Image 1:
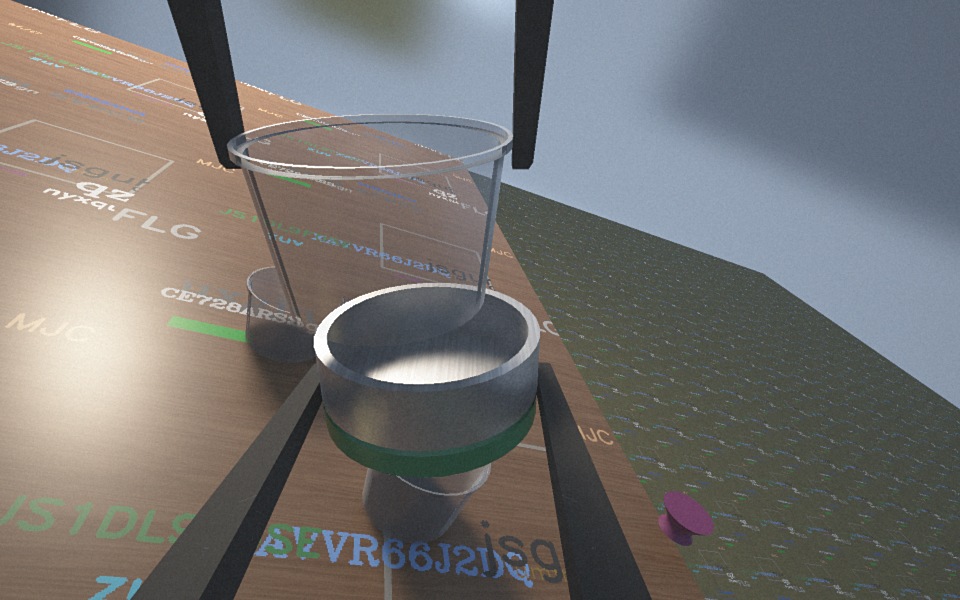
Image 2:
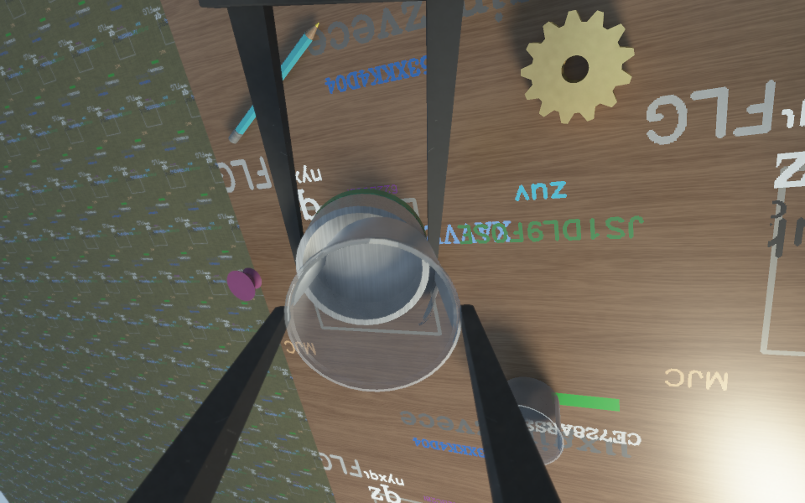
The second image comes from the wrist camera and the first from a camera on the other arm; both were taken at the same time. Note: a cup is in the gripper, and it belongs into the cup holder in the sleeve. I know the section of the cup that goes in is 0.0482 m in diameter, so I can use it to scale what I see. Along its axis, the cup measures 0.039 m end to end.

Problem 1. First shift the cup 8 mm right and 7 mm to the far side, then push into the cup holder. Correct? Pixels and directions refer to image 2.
No. That move goes the wrong way. Tilt the cup's back end 2° to the far side, pivoting on its leading end. Shift the cup 8 mm left and 7 mm to the far side. Then guide it straight in.
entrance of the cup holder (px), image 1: [428, 327]
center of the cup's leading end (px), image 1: [389, 295]
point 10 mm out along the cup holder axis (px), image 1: [427, 293]
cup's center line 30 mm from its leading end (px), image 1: [379, 177]
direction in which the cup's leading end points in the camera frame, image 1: [0.00, 0.89, 0.46]
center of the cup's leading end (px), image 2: [380, 271]
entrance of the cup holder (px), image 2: [362, 269]
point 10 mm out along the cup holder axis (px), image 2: [360, 280]
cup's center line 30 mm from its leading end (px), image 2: [375, 307]
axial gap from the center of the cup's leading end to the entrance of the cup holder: 12 mm
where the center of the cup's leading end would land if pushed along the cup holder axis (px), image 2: [381, 258]
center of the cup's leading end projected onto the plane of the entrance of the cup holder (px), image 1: [393, 336]
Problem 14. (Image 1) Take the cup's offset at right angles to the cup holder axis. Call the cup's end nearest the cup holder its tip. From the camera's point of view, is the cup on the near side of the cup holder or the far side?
The near side.
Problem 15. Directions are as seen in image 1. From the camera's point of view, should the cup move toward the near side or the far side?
Toward the far side.
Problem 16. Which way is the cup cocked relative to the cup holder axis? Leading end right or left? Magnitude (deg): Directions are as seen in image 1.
0°
